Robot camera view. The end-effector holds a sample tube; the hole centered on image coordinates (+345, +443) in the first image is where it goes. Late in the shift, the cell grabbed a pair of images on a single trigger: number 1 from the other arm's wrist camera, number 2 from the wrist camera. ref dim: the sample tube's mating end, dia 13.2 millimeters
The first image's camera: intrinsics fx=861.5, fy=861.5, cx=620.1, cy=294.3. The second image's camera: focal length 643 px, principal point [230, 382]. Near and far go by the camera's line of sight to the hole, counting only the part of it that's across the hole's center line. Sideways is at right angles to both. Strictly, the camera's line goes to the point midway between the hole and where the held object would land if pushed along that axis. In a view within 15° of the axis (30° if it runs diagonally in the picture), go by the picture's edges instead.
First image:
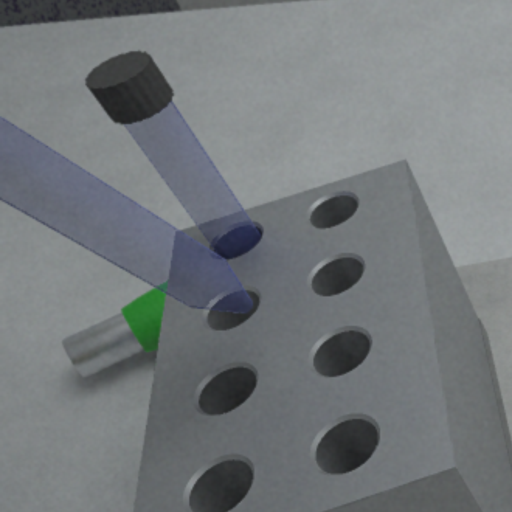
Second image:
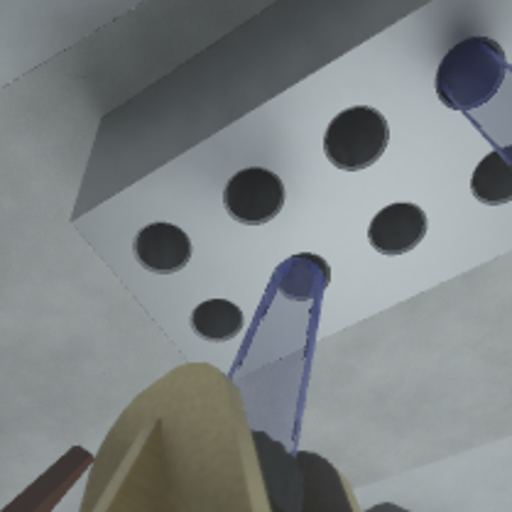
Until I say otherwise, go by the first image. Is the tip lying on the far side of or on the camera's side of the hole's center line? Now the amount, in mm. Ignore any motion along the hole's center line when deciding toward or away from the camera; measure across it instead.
far side, 36 mm

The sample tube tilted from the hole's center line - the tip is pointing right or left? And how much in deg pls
right, 20°

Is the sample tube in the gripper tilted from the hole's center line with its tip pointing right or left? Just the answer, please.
right
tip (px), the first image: [247, 307]
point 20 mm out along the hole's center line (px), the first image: [306, 391]
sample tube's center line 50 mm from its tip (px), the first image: [44, 184]
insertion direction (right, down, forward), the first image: [0.18, 0.67, 0.72]
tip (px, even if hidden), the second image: [301, 270]
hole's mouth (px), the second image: [216, 320]
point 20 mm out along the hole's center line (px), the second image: [218, 362]
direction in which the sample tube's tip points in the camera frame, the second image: [0.18, -0.43, 0.89]
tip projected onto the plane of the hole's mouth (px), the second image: [292, 233]
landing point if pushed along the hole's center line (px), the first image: [285, 357]

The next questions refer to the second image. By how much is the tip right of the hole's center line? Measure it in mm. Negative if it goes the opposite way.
25

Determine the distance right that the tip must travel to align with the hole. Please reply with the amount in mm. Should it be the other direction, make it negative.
-25
